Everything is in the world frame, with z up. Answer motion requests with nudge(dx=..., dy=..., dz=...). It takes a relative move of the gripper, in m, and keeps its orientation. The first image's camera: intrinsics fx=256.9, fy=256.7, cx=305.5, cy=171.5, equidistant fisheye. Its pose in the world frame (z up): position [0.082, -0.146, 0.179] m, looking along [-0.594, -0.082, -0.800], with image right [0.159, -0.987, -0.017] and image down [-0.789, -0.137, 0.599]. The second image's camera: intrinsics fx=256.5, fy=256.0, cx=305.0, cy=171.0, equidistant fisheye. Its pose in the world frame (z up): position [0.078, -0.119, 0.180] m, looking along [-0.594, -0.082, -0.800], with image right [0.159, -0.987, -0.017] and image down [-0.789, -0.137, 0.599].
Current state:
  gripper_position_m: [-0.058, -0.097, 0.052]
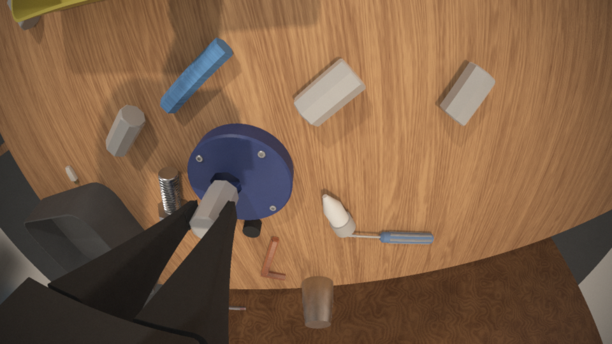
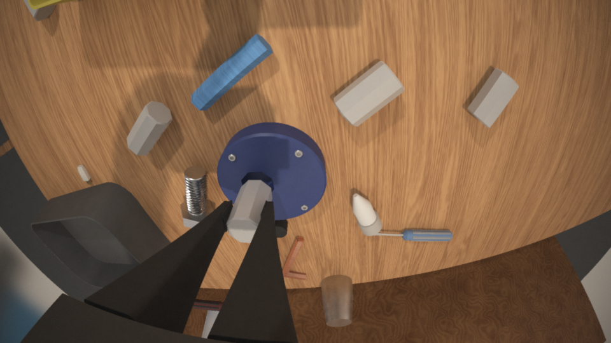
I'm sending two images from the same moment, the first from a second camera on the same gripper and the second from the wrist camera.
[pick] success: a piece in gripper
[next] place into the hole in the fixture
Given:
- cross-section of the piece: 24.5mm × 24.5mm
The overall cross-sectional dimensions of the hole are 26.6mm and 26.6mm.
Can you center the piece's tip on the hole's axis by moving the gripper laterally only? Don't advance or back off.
nudge(dx=0.000, dy=0.001, dz=0.000)
